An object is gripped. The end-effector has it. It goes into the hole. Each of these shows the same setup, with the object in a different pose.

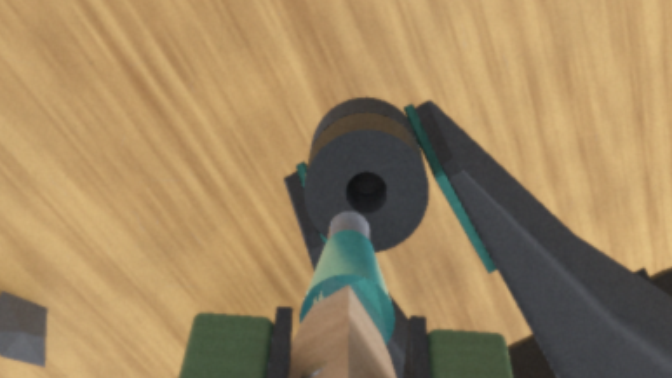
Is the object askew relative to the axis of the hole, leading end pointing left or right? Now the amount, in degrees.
0°

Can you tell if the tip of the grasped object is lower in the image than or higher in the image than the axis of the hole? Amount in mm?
2.0 mm lower

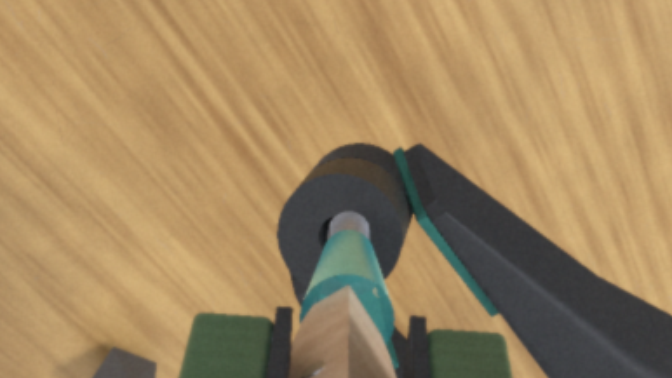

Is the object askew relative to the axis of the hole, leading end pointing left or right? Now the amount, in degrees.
7° left

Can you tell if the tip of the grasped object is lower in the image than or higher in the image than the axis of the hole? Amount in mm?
2.4 mm higher

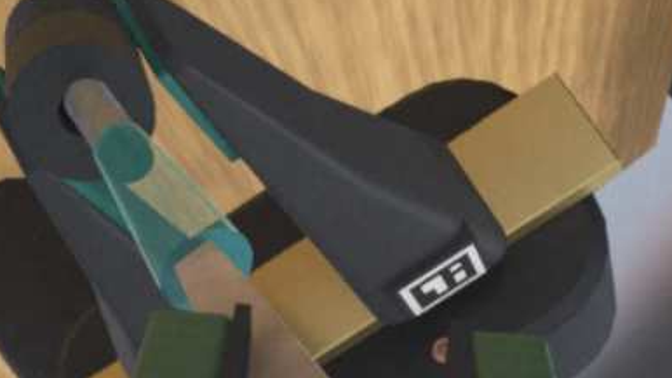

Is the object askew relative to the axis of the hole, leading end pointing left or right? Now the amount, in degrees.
14° left

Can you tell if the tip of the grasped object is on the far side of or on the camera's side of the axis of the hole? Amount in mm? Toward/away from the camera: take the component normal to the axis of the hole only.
3.3 mm to the camera's side

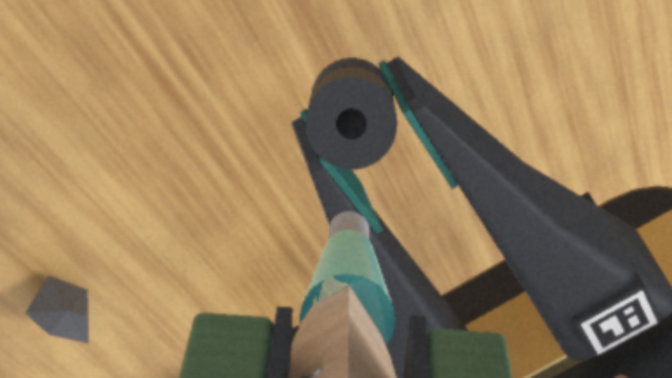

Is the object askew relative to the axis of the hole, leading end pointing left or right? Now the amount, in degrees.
0°

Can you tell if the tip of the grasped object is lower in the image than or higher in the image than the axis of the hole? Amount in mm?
0.0 mm

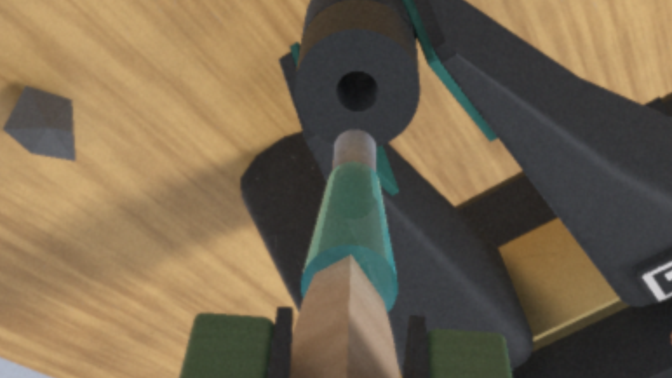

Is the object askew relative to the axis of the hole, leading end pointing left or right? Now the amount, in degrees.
0°

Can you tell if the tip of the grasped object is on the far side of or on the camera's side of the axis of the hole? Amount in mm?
0.1 mm to the far side

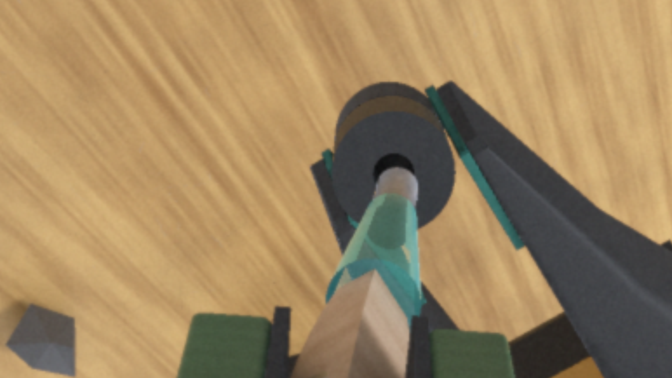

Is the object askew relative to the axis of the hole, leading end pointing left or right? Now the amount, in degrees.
6° right

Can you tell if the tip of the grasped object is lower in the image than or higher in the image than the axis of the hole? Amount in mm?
1.6 mm higher

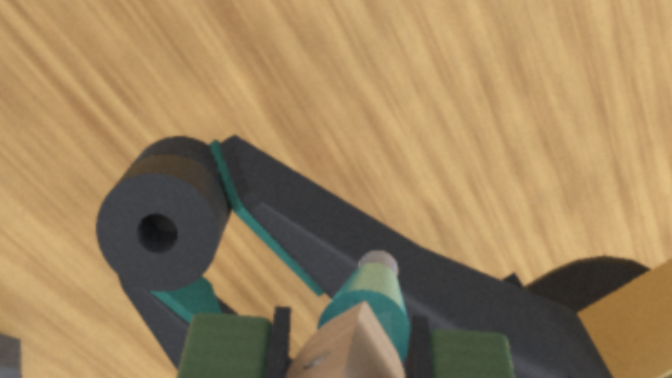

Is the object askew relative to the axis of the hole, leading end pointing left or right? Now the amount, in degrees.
5° right

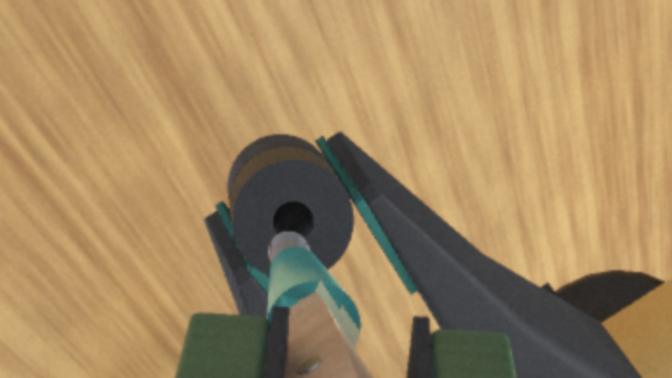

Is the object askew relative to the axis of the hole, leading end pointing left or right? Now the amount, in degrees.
0°

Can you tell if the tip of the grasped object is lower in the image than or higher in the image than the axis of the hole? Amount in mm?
0.7 mm lower
